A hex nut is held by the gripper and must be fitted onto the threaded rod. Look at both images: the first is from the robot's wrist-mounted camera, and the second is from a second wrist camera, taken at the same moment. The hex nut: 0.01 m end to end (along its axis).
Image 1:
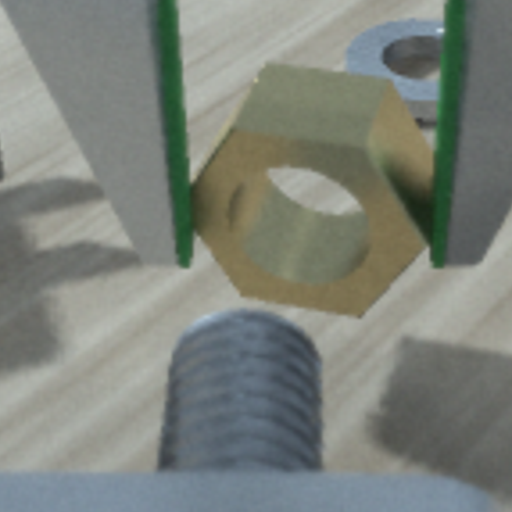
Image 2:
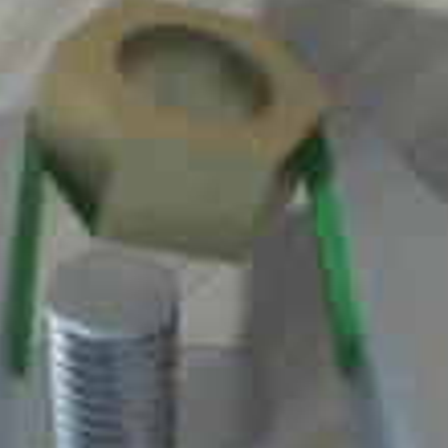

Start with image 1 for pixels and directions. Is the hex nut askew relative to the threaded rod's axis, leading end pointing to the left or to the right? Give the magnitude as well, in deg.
14.2 degrees left
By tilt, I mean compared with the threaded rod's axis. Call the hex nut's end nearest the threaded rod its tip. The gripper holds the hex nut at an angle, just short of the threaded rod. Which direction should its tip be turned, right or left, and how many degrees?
Right, 14.2 degrees
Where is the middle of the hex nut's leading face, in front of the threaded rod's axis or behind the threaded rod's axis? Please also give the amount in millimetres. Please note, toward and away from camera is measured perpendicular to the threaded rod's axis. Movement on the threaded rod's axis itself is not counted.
2.2 mm in front
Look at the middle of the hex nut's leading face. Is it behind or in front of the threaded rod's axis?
In front
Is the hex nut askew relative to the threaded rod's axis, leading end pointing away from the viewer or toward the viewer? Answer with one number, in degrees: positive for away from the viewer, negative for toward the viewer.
+1.6
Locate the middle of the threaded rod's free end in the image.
(246, 361)
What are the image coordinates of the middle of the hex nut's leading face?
(298, 227)
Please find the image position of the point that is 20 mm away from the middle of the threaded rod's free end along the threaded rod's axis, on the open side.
(255, 204)
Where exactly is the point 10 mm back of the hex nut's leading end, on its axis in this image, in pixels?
(326, 160)
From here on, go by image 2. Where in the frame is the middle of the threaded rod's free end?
(112, 288)
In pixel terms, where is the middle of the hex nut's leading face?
(160, 173)
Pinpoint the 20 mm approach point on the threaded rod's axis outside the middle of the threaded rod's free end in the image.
(111, 98)
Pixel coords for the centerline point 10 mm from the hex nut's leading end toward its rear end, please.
(195, 74)
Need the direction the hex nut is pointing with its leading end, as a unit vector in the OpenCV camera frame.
[-0.25, 0.81, 0.54]
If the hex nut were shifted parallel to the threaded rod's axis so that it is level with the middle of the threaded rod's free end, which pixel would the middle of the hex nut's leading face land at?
(158, 304)
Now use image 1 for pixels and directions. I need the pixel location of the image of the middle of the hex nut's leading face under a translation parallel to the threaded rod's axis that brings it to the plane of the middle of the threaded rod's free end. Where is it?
(297, 342)
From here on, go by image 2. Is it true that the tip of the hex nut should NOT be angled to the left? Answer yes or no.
yes
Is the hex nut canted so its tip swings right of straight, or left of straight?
Left
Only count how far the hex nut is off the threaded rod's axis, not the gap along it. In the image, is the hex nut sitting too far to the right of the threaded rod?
Yes
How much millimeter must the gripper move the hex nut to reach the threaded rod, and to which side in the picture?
4.0 mm to the left
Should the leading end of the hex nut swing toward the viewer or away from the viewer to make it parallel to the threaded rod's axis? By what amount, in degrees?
0.8 degrees toward
